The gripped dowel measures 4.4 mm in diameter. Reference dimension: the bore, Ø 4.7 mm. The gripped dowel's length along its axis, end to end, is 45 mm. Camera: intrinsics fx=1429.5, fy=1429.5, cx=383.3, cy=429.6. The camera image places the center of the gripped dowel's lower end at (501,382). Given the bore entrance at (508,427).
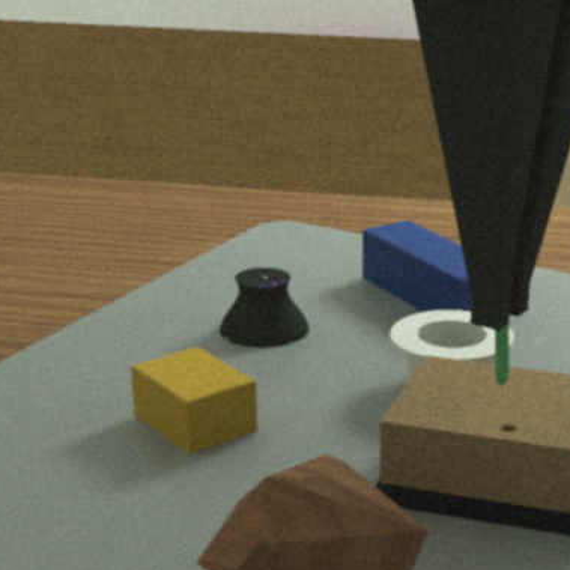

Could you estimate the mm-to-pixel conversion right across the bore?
3.1
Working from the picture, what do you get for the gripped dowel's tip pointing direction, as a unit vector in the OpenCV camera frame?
[0.04, 0.85, 0.52]
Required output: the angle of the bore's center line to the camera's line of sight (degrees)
63 deg
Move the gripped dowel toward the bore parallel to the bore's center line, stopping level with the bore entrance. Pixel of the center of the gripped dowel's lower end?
(498,439)
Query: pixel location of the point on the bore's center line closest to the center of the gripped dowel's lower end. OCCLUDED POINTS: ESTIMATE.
(511,371)
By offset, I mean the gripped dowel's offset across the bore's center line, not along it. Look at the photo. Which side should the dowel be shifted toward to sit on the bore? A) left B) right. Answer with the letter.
B
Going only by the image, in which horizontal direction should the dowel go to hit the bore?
Rightward
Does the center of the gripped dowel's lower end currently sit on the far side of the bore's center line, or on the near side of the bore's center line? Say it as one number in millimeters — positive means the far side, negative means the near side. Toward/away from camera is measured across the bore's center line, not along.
-8.8
